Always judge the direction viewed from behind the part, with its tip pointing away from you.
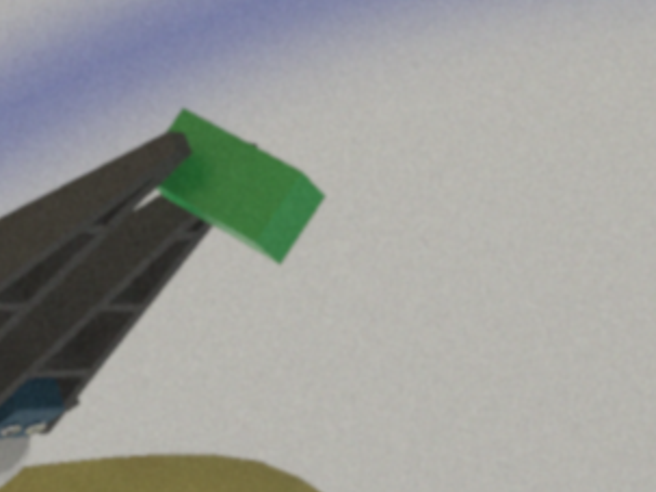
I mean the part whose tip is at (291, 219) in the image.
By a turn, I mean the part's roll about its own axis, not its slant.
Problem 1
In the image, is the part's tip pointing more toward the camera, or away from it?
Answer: Toward
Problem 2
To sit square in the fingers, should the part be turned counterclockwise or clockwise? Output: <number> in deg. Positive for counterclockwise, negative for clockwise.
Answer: -23
